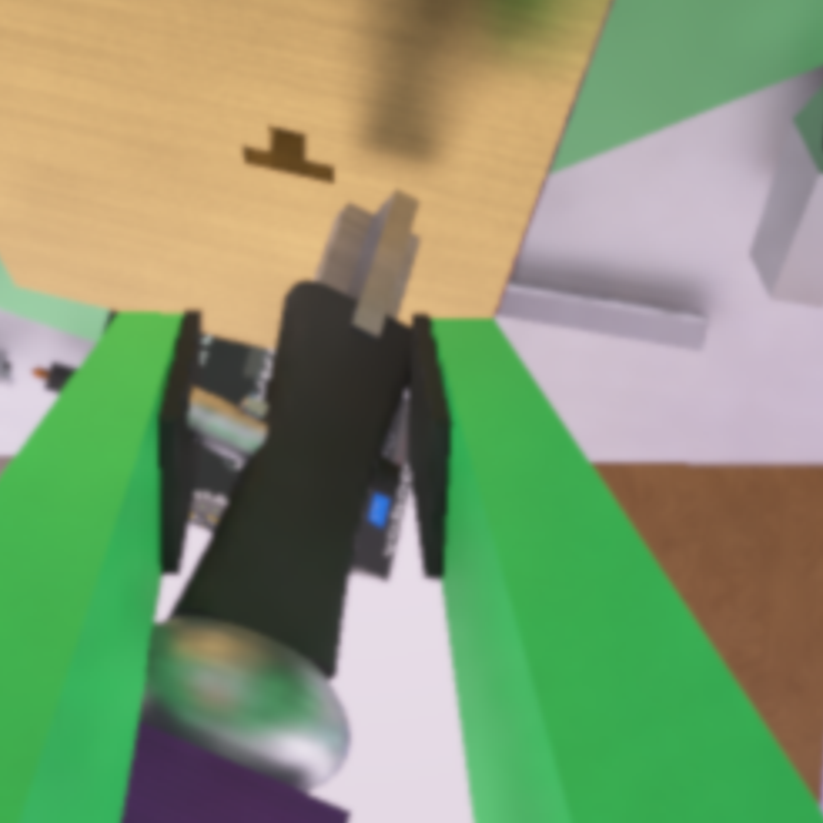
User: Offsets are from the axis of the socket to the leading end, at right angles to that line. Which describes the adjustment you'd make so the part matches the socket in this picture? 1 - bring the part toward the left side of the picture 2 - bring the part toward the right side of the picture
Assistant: 1

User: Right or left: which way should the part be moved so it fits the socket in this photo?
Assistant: left

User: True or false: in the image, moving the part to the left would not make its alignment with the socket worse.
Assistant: True

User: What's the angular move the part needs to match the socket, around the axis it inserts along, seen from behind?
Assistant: 20 degrees counterclockwise

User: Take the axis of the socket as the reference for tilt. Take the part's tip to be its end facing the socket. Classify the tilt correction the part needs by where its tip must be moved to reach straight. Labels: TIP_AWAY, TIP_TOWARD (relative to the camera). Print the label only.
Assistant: TIP_TOWARD

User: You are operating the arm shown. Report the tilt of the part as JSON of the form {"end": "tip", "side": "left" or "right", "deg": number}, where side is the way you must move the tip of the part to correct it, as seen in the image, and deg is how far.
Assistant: {"end": "tip", "side": "left", "deg": 3}
